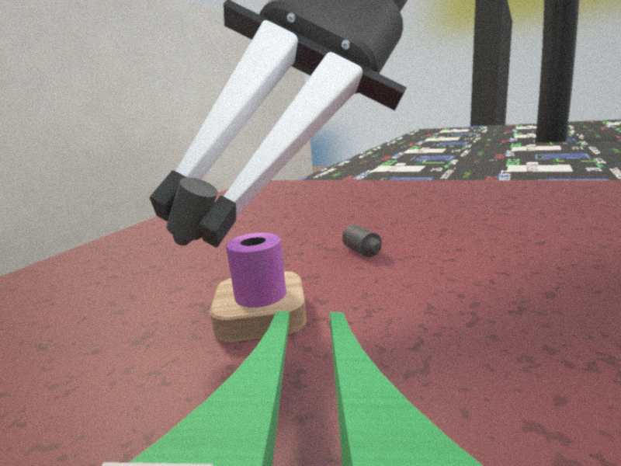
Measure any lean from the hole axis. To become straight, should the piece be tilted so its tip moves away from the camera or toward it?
It should be tilted so its tip moves toward the camera.
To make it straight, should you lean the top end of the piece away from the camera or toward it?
away
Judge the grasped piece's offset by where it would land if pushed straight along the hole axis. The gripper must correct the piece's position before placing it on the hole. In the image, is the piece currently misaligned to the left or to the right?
To the left
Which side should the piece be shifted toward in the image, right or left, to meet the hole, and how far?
Right, 31 mm
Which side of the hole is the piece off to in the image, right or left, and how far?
Left, 31 mm
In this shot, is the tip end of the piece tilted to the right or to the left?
It's tilted to the left.
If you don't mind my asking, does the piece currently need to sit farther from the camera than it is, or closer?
closer
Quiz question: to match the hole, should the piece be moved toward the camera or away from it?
Toward it
